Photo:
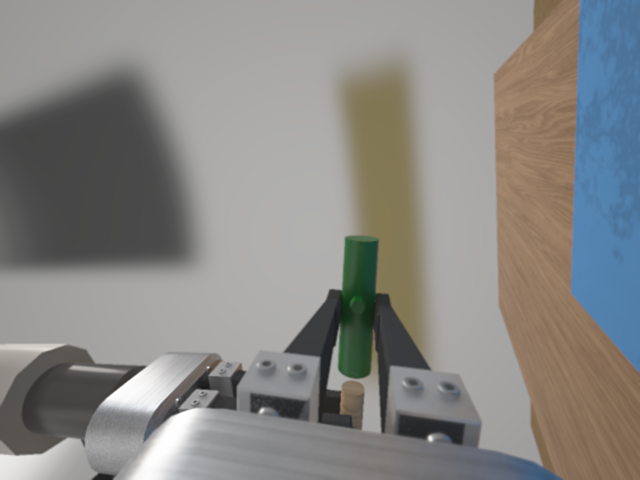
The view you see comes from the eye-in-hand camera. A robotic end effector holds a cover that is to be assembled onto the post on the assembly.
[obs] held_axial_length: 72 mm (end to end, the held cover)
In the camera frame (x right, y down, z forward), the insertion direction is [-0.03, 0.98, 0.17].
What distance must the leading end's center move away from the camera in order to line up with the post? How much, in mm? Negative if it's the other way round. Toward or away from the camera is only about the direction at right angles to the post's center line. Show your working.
Leading end at (354, 368), post at (353, 387)
Gap along the axis ≈ 17.8 mm
Pushed straight on, it lands at (352, 398)
Its miss has a component of 10.4 px nearer to the camera
Scale that way ≈ 1.18 px/mm
Offset = 10.4 / 1.18 = 8.8 mm
So: 8.8
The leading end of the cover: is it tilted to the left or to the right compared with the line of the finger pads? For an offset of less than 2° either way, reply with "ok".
ok
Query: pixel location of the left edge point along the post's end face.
(341, 386)
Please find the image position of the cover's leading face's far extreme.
(354, 359)
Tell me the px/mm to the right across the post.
1.8
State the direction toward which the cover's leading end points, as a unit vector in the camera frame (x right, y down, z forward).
[-0.03, 0.99, 0.17]
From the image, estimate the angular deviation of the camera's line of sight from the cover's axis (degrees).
58°
